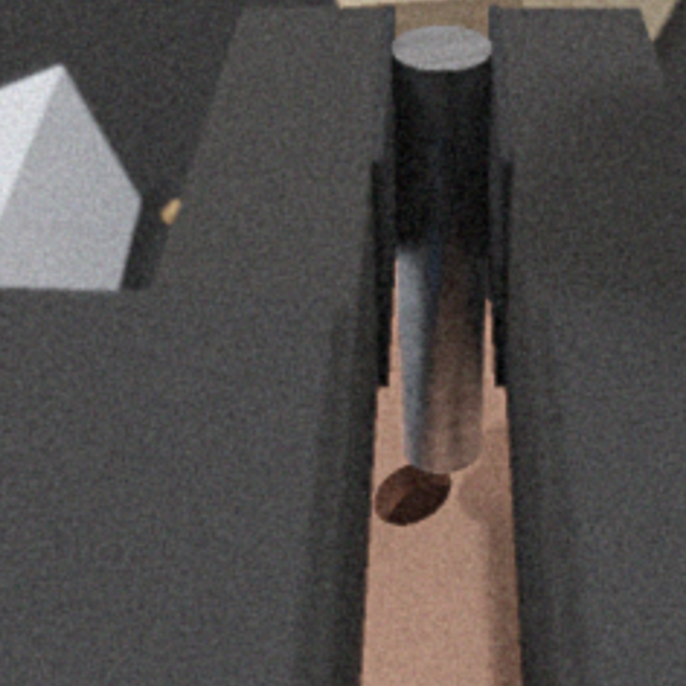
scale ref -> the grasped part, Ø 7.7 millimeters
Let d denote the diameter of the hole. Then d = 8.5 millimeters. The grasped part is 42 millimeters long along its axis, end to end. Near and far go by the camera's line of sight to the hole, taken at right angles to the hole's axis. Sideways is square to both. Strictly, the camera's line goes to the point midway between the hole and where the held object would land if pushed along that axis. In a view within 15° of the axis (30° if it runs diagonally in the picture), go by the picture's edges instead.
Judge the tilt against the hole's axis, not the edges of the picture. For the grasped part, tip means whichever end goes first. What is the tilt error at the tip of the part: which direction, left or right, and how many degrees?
Left, 20°
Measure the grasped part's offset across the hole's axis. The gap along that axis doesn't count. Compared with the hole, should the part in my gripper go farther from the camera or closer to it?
It should go farther from the camera.
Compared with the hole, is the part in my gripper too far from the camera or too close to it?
It's too close to the camera.
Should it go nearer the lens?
No
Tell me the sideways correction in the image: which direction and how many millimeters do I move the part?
Left, 5 mm
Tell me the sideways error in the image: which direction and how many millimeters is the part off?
Right, 5 mm
